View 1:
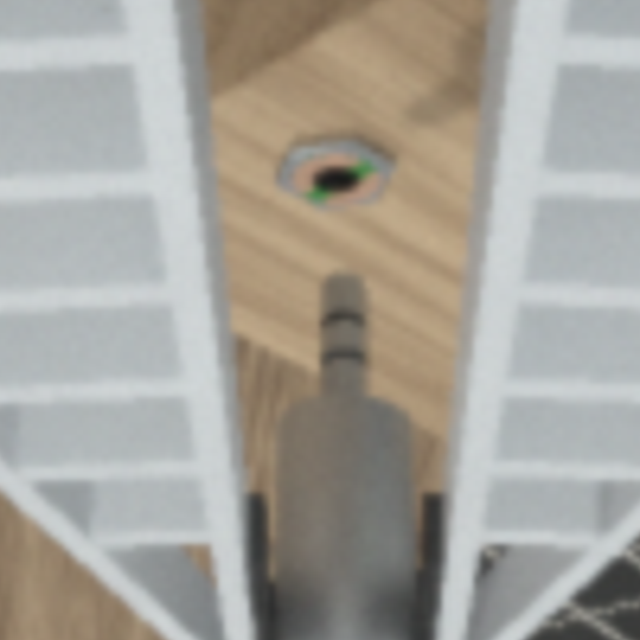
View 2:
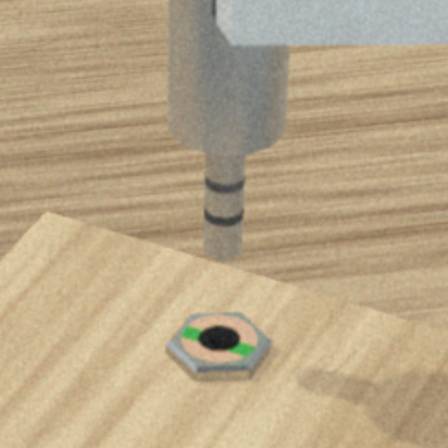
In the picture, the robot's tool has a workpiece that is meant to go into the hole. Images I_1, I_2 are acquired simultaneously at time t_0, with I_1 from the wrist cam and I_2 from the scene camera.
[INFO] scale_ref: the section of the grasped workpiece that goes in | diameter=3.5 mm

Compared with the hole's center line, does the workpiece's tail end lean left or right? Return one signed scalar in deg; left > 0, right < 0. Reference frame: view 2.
-1
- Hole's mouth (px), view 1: [336, 179]
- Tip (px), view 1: [343, 279]
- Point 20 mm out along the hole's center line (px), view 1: [336, 382]
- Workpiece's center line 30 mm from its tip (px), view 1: [345, 613]
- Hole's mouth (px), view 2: [219, 338]
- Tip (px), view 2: [222, 253]
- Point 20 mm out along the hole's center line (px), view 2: [221, 159]
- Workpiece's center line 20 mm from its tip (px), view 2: [228, 62]
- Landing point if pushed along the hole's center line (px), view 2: [221, 342]
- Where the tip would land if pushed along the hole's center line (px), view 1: [343, 179]

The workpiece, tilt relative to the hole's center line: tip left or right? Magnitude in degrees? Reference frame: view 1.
0°

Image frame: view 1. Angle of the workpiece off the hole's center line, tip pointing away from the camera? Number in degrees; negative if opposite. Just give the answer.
+1

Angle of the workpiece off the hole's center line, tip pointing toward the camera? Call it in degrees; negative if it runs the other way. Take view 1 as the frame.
-1
